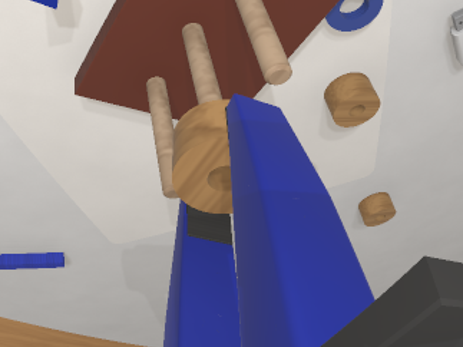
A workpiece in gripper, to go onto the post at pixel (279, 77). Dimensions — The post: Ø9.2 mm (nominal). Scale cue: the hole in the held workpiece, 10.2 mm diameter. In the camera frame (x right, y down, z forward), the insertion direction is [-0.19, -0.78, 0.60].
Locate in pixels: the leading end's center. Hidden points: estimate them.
(222, 138)

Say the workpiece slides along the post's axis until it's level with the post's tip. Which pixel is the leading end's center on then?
(212, 100)

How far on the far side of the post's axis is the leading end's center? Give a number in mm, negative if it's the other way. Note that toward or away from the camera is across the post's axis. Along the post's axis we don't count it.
0.8

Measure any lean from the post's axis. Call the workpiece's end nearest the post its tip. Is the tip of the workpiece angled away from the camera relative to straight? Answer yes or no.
yes

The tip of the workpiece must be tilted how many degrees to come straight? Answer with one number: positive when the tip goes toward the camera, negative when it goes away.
+13°

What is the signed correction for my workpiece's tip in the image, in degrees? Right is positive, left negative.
-5°

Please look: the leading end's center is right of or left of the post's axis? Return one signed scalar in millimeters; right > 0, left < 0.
-22.6

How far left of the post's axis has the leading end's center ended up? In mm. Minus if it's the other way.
22.6
